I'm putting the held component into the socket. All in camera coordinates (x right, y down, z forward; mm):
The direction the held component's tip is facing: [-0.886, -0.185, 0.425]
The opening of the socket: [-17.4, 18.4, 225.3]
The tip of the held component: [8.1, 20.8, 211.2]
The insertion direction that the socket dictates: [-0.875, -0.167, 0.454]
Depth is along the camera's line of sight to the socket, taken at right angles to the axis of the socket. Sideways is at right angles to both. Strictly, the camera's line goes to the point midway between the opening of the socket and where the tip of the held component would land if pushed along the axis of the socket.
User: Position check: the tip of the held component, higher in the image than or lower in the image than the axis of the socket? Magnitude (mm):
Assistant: Higher, 2.3 mm

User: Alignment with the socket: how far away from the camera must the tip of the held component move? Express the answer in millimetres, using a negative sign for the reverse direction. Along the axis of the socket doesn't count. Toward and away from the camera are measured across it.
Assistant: 1.2

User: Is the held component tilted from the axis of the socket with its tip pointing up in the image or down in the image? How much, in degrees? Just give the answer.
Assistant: Up, 1°

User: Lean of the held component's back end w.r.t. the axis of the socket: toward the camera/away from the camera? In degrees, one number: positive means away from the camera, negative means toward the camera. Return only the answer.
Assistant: 2
